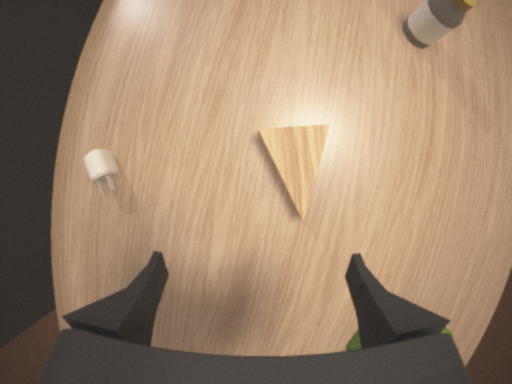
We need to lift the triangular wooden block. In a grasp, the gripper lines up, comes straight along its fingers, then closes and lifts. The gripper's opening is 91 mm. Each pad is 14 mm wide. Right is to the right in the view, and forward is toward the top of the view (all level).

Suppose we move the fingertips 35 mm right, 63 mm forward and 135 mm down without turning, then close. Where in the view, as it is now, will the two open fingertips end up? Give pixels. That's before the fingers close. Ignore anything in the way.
(246, 152) and (337, 154)

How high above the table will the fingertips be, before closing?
8 mm

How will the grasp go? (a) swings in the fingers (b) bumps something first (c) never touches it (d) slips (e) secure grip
e
